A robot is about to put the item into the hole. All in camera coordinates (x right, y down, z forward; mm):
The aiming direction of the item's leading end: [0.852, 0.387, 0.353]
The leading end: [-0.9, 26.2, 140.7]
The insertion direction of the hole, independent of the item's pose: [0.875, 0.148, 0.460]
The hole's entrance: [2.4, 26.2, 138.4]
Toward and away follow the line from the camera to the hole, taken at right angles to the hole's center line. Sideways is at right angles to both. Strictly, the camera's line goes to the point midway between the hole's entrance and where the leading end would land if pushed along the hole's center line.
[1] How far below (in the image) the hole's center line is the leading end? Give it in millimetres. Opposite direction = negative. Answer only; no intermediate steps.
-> -0.2
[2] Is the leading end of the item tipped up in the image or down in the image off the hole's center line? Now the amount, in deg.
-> down, 15°
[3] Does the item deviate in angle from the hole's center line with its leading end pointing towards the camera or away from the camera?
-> towards
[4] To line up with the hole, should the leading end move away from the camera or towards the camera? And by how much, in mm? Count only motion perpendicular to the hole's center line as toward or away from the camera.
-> towards, 3.6 mm
